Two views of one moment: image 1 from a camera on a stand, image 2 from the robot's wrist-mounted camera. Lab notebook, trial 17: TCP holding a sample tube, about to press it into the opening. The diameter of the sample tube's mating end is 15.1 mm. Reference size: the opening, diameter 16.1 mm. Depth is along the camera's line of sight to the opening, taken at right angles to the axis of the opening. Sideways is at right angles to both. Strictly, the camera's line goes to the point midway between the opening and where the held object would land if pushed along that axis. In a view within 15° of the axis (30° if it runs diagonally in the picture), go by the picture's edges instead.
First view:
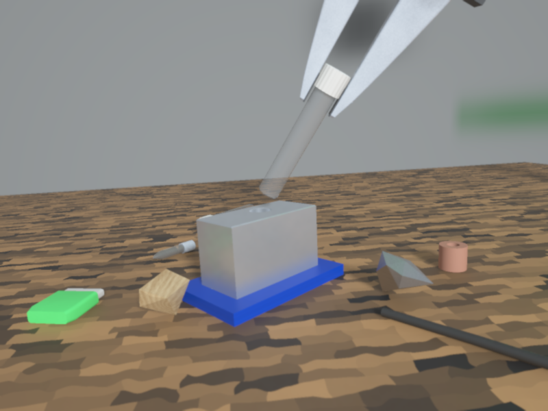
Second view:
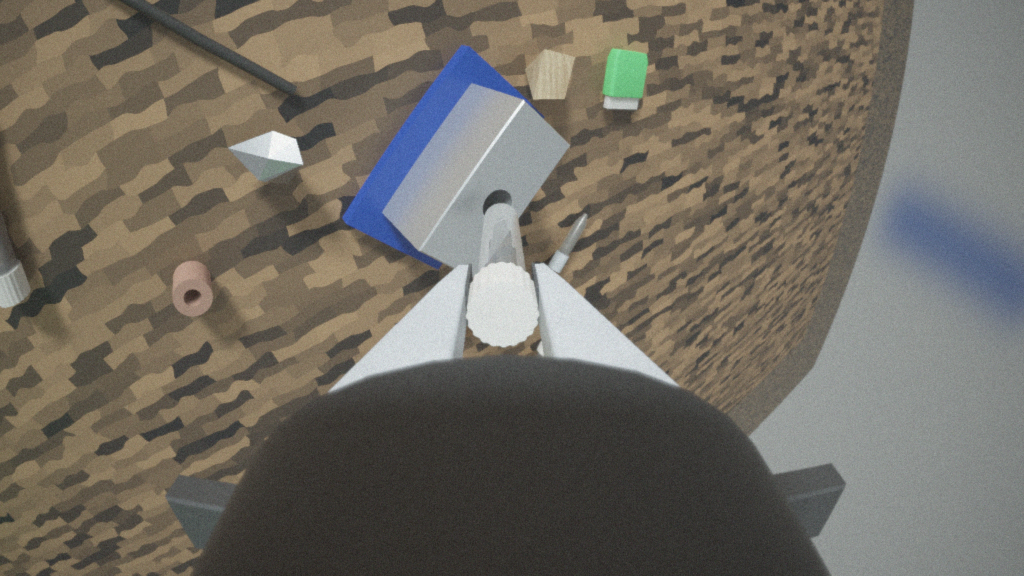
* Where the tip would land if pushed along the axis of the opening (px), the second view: (486, 209)
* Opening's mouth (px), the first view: (260, 210)
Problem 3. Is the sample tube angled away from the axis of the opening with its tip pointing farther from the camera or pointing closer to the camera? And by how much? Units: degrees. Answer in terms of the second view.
32° farther
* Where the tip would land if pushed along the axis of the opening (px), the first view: (268, 209)
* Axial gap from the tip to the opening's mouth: 12.5 mm
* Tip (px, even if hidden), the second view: (501, 219)
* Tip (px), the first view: (267, 192)
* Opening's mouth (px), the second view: (498, 206)
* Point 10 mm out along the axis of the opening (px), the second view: (509, 214)
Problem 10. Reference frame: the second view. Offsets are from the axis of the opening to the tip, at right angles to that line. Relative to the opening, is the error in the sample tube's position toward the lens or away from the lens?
Toward the lens
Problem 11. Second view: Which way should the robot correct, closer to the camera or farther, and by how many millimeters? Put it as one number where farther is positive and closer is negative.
+4.6 mm
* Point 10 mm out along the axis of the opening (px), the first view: (259, 196)
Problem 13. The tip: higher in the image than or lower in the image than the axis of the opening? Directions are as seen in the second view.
Lower
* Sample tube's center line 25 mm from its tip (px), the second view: (501, 235)
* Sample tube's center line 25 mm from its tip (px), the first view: (284, 164)
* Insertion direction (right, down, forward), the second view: [-0.55, -0.48, 0.68]
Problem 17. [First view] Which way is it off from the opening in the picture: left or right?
Right
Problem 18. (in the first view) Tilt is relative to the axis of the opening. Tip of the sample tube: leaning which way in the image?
Left
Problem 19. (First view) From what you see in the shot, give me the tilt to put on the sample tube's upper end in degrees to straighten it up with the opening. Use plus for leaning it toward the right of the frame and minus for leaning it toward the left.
-30°
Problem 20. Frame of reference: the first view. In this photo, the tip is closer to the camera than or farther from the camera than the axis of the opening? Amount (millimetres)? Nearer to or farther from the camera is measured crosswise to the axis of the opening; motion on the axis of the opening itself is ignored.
0.6 mm closer
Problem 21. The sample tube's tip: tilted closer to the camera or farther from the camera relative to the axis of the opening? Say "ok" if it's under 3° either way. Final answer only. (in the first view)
Farther
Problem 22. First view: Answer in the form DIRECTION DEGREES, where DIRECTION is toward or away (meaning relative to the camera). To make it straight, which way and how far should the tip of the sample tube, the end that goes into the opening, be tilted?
toward 17
